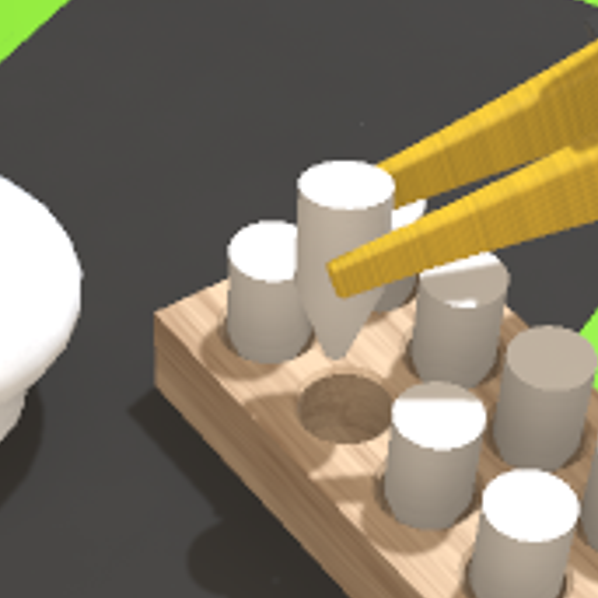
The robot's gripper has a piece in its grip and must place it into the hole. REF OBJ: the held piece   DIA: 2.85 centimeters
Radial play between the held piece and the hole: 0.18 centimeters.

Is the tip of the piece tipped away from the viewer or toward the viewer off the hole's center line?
Toward
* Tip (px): (335, 353)
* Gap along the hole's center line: 23.7 mm
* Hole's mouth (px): (346, 404)
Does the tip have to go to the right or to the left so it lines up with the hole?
Right
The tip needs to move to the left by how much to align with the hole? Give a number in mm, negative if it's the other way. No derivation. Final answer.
-5.1
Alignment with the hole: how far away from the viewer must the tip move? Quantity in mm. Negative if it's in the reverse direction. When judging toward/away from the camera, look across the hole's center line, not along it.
1.7
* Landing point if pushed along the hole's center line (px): (330, 406)
